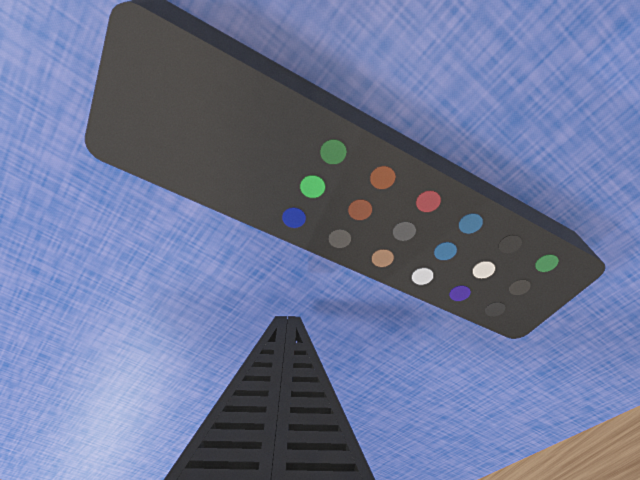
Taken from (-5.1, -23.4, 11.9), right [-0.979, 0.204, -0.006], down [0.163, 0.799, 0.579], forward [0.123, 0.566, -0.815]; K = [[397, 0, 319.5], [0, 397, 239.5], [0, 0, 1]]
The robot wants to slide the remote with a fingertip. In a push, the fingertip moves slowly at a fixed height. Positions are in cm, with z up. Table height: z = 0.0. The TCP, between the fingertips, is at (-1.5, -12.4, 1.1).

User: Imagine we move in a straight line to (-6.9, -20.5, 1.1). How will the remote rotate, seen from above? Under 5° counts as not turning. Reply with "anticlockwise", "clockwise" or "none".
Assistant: clockwise

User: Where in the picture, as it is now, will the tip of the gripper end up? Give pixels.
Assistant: (414, 76)

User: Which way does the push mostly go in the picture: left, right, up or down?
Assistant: up

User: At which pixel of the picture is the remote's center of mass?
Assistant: (368, 200)

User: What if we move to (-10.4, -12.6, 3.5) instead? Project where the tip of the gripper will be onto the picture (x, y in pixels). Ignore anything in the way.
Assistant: (561, 336)

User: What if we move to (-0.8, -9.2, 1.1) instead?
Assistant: (289, 373)

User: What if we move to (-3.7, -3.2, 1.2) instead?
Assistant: (373, 439)

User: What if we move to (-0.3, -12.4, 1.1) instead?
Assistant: (259, 326)
